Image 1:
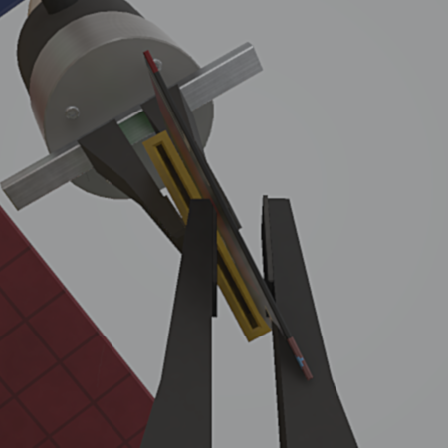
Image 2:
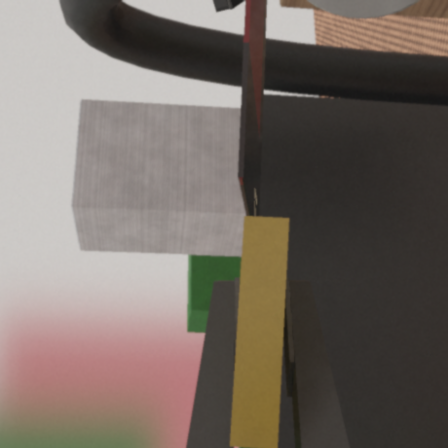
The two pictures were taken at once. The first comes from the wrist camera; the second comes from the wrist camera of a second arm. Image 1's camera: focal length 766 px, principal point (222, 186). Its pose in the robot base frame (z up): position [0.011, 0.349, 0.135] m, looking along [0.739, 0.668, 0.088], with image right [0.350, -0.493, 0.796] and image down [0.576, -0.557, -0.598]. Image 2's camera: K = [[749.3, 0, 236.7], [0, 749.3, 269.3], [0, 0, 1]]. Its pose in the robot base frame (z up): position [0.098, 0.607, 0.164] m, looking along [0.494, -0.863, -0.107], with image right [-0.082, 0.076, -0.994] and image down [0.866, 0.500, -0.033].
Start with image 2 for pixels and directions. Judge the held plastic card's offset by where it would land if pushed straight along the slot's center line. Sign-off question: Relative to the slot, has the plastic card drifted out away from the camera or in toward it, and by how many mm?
In toward the camera, 3.5 mm
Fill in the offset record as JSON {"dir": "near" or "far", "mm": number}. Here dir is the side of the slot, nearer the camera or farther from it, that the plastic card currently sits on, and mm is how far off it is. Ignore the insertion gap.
{"dir": "near", "mm": 3.5}
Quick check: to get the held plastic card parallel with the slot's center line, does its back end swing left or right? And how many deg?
1° right
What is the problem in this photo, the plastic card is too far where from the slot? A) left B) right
A
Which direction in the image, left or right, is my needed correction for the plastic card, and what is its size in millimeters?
Right, 3.9 mm
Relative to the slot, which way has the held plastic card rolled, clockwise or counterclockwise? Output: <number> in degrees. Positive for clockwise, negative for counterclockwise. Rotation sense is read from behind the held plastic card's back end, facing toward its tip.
1
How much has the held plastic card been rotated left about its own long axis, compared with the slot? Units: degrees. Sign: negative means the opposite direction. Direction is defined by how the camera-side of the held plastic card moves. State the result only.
1
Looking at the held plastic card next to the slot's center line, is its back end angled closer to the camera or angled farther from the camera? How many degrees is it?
1° farther
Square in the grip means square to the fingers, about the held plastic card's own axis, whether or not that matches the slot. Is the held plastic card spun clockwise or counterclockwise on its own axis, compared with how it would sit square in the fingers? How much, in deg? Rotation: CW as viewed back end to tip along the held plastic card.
26° counterclockwise
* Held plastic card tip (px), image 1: (212, 217)
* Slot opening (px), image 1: (206, 236)
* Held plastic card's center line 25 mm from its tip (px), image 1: (215, 216)
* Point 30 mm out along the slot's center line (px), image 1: (205, 237)
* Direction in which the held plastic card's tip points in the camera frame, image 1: [-0.04, 0.05, 1.00]
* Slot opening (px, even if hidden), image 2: (267, 256)
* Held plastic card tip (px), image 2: (249, 223)
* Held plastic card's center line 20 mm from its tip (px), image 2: (253, 126)
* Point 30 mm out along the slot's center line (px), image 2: (275, 112)
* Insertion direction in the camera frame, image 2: [-0.06, 0.98, -0.18]
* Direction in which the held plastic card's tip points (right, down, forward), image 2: [-0.04, 0.98, -0.20]
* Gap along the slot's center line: 5.5 mm
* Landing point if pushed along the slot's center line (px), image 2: (247, 251)
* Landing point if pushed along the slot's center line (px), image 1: (213, 217)
